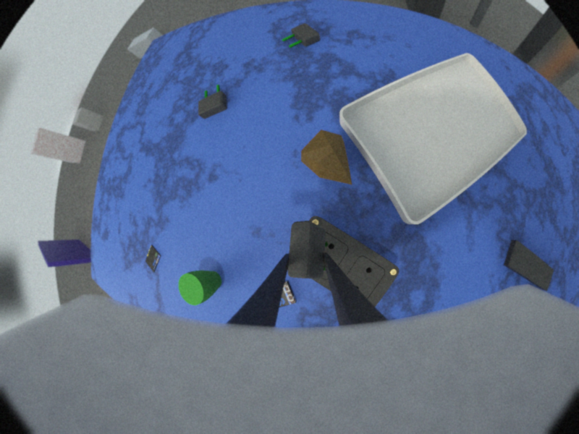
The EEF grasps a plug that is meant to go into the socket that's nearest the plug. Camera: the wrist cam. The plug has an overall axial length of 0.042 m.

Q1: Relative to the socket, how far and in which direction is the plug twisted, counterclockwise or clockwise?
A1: It's twisted 33° counterclockwise.
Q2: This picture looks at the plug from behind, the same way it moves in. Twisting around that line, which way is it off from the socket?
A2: Counterclockwise.
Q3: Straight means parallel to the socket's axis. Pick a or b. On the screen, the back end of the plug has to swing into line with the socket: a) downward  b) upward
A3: a
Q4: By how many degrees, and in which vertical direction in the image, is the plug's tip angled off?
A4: 14° down
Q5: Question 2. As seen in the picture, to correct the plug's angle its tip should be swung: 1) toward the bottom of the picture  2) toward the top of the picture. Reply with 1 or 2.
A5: 2
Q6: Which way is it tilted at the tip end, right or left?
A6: right
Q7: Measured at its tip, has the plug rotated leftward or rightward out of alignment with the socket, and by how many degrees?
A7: Rightward, 20°
